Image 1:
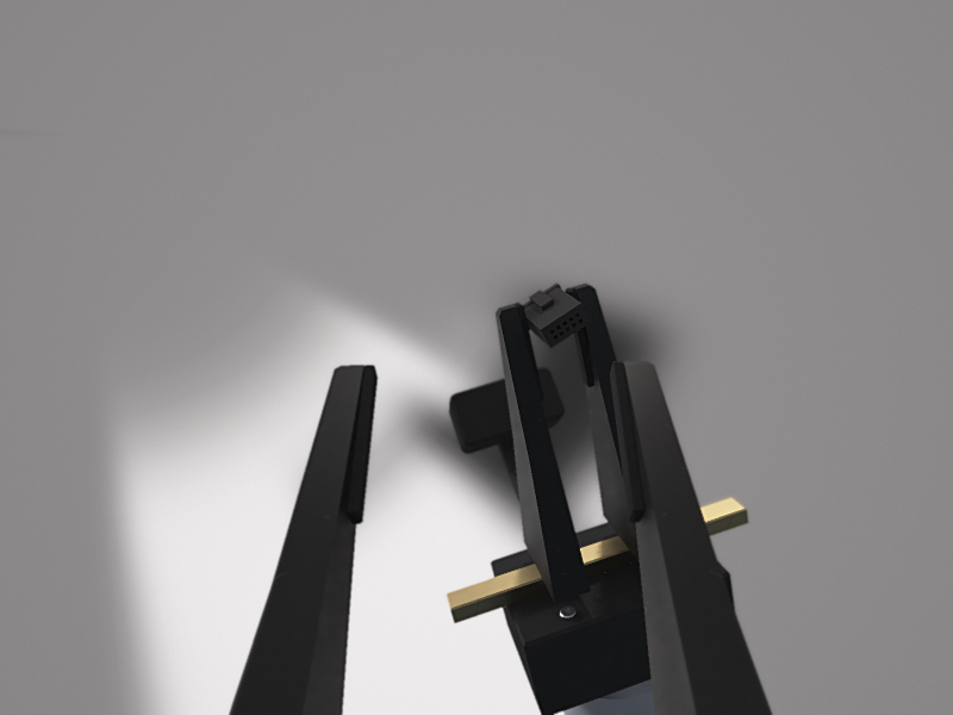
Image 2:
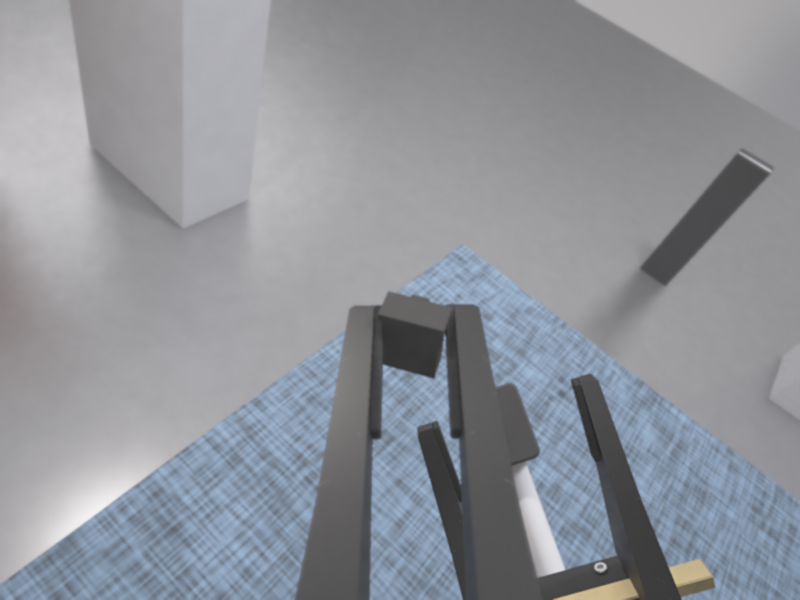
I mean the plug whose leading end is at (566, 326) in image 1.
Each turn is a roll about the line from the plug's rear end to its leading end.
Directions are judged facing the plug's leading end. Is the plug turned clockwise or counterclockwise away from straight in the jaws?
counterclockwise

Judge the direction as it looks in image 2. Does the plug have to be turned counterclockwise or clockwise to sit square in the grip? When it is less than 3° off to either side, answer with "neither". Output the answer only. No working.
counterclockwise

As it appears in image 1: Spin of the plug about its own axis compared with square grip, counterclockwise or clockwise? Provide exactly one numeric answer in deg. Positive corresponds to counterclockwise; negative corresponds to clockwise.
17.1

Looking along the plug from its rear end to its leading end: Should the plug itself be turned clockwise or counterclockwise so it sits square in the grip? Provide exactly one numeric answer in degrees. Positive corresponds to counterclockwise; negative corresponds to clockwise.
17.1
